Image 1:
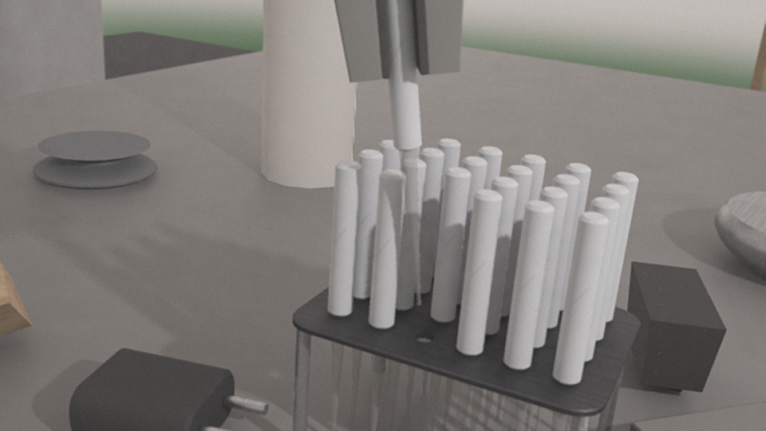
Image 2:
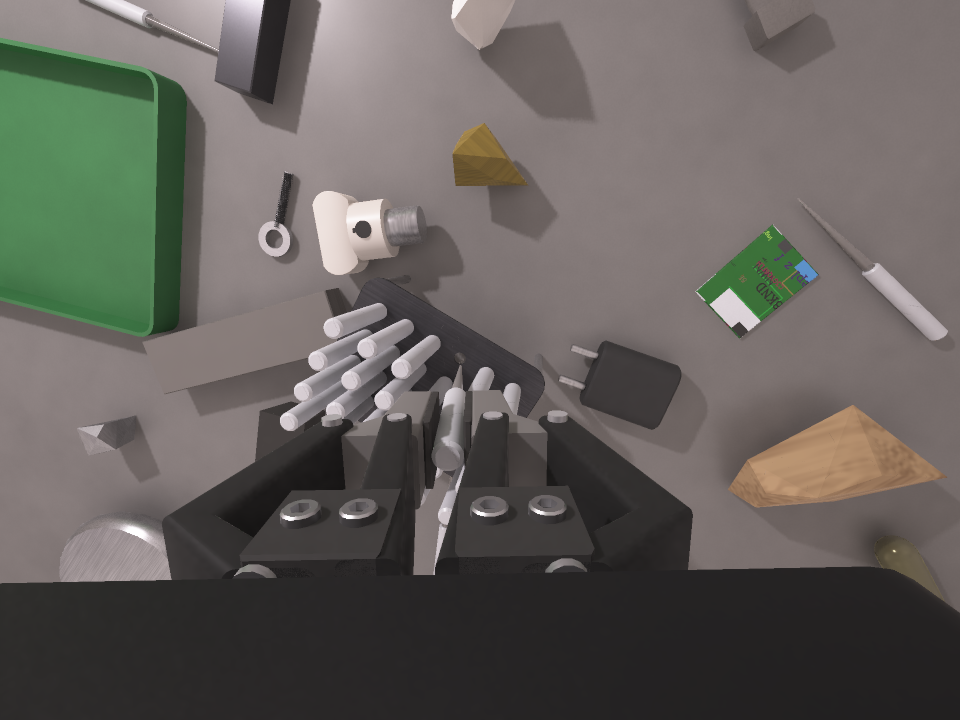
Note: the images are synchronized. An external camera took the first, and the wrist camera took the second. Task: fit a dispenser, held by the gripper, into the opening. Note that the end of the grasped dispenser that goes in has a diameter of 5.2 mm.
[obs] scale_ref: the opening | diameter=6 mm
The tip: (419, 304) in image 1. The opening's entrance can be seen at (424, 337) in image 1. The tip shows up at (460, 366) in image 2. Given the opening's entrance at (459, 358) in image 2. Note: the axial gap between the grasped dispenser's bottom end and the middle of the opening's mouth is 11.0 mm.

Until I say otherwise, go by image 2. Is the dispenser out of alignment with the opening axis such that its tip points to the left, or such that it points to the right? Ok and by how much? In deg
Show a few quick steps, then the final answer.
Tip at (460, 366)
50 mm back along its center line: (456, 396)
If it were straight, that would be at (435, 400)
The difference has a component of 20.7 px to the right
At about 2.71 px/mm, that's 20.7 / 2.71 = 7.6 mm
Its rear end leans asin(7.6 / 50) = 9° that way, so its tip points to the left
Answer: 9° left
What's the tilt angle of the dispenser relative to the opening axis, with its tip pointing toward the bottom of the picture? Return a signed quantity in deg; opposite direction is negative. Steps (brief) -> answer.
Tip at (460, 366)
50 mm back along its center line: (456, 396)
If it were straight, that would be at (435, 400)
The difference has a component of 4.6 px toward the top of the picture
At about 2.63 px/mm, that's 4.6 / 2.63 = 1.7 mm
Its rear end leans asin(1.7 / 50) = 2° that way, so its tip points toward the bottom of the picture
Answer: +2
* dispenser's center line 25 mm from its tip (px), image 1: (413, 231)
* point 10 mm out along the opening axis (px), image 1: (427, 309)
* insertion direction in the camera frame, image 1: [-0.07, 0.93, 0.35]
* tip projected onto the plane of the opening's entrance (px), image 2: (464, 360)
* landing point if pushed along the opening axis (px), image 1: (416, 335)
